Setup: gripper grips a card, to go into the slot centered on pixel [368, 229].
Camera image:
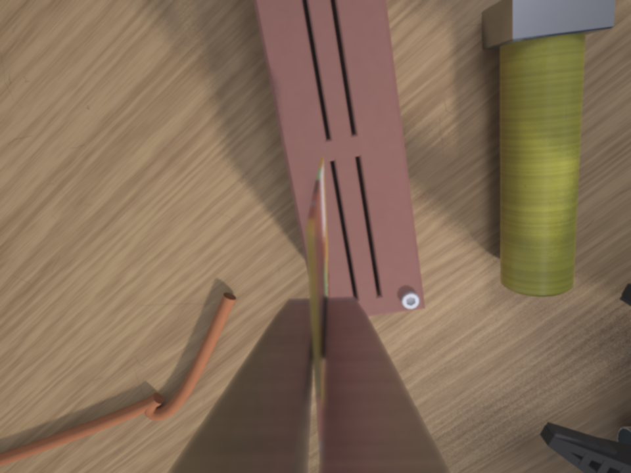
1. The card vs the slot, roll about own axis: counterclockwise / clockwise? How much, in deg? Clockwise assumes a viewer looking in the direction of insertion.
Clockwise, 7.4°

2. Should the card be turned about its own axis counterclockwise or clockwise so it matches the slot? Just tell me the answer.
Counterclockwise

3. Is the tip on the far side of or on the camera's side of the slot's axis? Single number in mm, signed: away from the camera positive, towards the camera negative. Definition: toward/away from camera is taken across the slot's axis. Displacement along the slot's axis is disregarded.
-4

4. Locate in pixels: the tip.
x=326, y=237

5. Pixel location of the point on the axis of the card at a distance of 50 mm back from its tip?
x=323, y=299

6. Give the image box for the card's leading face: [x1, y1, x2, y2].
[321, 160, 330, 306]

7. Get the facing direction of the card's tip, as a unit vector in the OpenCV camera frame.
[0.04, -0.29, 0.96]

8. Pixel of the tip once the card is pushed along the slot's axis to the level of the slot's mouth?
x=326, y=224

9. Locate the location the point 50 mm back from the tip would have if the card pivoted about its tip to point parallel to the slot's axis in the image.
x=323, y=299
